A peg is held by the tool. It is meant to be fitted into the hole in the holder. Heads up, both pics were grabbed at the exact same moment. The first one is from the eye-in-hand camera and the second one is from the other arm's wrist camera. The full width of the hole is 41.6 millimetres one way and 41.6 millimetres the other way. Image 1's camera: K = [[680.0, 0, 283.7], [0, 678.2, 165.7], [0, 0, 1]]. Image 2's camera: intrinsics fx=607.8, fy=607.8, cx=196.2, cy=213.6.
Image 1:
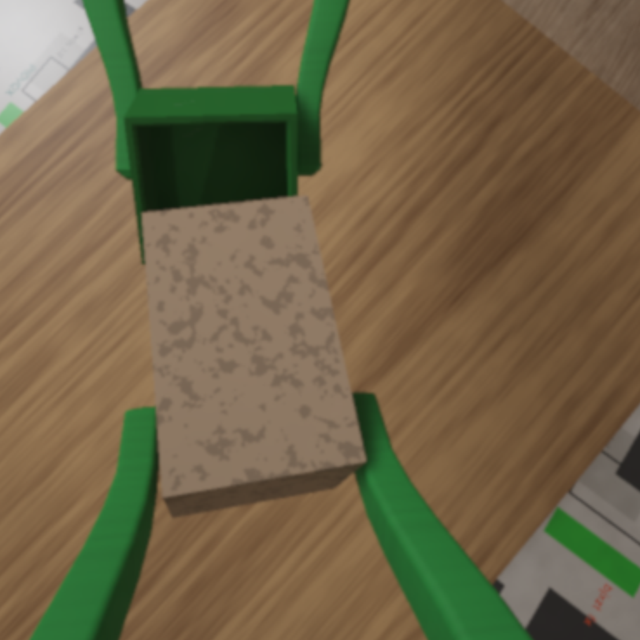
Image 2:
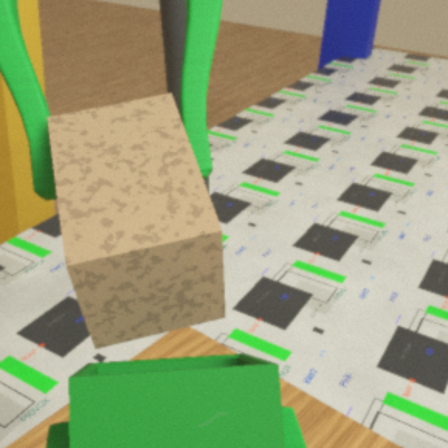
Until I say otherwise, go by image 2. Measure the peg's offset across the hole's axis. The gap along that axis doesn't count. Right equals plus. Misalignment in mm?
-3.7 mm
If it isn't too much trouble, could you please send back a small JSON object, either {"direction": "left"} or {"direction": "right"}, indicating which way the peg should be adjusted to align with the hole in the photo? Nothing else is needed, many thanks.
{"direction": "right"}
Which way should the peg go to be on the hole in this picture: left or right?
right
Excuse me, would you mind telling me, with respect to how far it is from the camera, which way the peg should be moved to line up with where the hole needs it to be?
Nearer the camera
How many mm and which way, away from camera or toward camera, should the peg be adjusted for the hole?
5.1 mm toward the camera.
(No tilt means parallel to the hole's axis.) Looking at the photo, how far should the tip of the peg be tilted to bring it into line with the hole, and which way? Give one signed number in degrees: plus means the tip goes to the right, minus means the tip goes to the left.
-9°
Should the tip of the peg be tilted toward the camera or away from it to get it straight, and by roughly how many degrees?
Away from the camera, 34°
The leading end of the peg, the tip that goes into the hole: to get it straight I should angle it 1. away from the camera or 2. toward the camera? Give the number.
1
